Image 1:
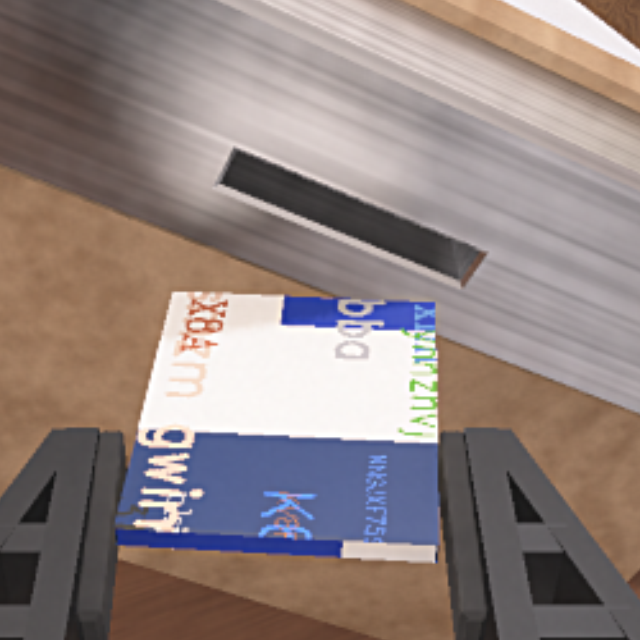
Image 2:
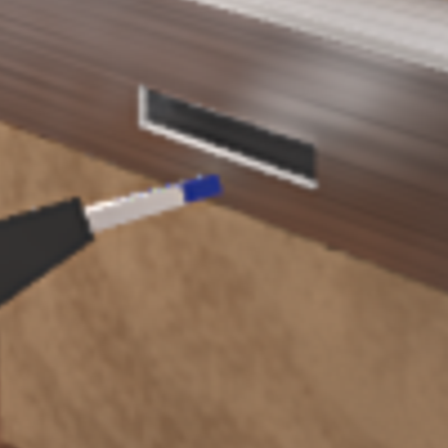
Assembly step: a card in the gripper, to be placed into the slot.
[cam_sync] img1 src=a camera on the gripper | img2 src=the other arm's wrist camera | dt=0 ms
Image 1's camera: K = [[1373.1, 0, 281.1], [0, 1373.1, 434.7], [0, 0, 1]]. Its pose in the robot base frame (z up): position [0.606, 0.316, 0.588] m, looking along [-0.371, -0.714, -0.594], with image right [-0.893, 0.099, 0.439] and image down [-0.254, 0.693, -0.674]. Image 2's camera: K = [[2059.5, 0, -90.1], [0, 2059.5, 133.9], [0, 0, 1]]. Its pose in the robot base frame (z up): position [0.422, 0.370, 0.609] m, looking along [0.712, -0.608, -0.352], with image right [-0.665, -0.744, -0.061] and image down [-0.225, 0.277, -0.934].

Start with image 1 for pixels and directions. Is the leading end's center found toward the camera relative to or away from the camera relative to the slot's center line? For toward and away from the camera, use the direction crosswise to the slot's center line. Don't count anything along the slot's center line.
Away

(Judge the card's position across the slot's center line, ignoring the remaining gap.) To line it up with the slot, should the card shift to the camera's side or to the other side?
the camera's side

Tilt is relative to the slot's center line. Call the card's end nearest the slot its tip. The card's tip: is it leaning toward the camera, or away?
away

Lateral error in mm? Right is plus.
-5 mm

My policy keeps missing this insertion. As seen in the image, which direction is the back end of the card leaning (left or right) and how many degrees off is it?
Left, 5.3 degrees

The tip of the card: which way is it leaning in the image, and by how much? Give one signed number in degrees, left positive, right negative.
-5.3°

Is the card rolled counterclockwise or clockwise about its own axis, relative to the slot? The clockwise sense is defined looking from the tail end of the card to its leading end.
Counterclockwise

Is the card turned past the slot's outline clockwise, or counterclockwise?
counterclockwise
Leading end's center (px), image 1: [303, 305]
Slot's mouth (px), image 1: [353, 221]
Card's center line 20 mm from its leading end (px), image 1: [287, 442]
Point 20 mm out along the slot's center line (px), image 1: [367, 354]
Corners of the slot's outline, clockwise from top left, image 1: [237, 152], [481, 254], [460, 284], [219, 186]
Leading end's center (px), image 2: [158, 198]
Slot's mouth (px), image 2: [223, 135]
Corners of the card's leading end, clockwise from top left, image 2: [99, 204], [218, 172], [224, 192], [104, 222]
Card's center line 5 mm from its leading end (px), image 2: [121, 209]
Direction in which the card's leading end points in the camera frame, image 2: [0.86, -0.23, 0.46]
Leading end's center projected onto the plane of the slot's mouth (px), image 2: [207, 180]
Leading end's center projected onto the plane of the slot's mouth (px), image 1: [300, 259]

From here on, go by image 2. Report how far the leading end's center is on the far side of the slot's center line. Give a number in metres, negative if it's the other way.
0.005
